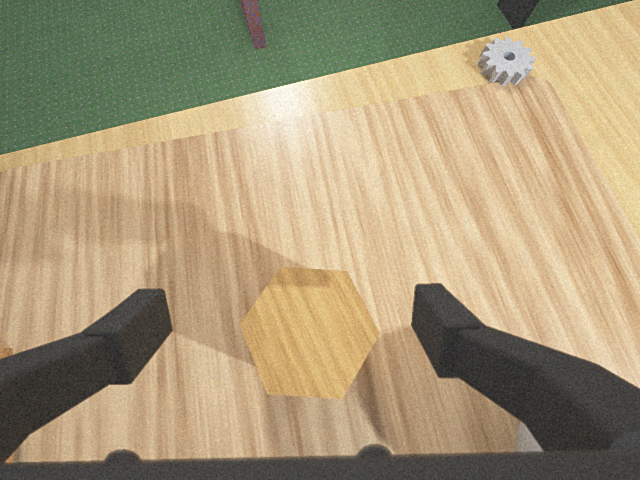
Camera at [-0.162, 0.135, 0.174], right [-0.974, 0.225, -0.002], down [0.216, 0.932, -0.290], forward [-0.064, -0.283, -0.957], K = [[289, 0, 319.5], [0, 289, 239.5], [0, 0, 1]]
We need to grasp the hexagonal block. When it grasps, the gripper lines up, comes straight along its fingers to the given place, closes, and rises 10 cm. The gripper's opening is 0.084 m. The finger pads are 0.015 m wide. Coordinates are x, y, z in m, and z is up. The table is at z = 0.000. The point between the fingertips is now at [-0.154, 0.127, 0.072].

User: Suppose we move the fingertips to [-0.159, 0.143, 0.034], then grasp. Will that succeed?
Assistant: Yes.

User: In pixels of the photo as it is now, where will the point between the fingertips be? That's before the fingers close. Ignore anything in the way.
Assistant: [317, 345]

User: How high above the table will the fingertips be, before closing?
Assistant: 0.034 m
